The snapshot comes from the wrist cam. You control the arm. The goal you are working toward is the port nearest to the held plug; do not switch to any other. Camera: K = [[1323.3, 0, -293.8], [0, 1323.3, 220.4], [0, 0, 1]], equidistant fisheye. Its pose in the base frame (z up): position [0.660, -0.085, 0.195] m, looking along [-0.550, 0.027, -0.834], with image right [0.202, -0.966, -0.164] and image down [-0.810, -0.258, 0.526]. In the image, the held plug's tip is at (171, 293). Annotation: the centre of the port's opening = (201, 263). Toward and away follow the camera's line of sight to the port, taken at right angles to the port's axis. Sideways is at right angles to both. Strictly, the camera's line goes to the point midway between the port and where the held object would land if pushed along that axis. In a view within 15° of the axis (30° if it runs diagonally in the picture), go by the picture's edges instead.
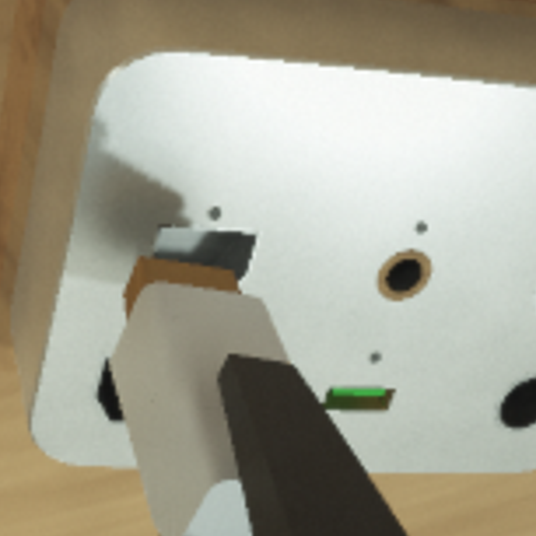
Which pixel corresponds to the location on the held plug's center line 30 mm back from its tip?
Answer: (226, 446)
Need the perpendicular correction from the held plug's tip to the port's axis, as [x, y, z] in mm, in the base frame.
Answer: [0.9, -6.4, -0.6]
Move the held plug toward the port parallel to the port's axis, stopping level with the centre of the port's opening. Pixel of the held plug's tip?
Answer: (159, 259)
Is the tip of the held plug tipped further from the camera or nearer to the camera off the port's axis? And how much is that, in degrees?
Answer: Nearer, 4 degrees
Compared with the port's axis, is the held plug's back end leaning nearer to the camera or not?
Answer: No
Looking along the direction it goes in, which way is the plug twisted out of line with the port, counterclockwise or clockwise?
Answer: It's twisted 8° clockwise out of line.
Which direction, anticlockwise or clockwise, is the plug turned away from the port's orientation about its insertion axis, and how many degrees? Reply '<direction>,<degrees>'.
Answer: clockwise,8
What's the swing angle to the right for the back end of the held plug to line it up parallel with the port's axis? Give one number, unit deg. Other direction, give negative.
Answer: 0
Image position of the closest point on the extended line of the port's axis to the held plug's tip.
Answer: (214, 297)
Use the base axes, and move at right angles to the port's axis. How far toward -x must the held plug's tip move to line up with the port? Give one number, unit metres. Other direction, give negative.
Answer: -0.0009
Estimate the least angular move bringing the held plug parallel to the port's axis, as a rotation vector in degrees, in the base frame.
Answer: [-3, 3, 0]
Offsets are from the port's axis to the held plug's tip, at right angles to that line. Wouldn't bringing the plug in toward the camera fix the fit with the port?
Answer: No
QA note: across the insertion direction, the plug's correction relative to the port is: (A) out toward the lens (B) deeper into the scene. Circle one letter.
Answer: B
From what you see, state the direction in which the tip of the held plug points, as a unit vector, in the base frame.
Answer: [0.03, 0.13, -0.99]
